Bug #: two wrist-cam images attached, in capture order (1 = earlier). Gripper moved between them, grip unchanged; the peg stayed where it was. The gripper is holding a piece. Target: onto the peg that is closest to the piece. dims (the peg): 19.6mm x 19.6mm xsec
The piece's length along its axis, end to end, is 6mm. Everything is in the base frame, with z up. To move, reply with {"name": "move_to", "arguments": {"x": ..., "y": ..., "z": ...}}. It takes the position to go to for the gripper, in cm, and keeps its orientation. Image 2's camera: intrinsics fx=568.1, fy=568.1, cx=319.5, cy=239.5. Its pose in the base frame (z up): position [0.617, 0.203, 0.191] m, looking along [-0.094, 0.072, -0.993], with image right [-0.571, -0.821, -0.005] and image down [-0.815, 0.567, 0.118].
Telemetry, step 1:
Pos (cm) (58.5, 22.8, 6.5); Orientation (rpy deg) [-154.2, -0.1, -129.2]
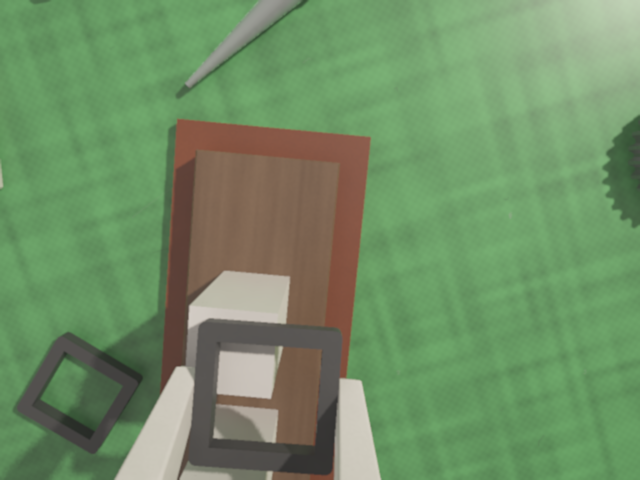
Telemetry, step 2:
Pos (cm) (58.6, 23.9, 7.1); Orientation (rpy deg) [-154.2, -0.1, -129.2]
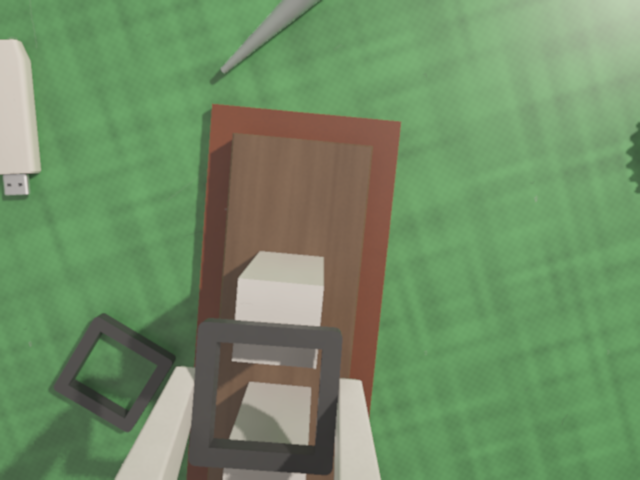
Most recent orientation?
[-154.2, -0.1, -129.2]
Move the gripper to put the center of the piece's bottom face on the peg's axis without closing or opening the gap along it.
{"name": "move_to", "arguments": {"x": 59.6, "y": 23.0, "z": 7.1}}
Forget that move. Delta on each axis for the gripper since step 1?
(0.1, 1.1, 0.6)
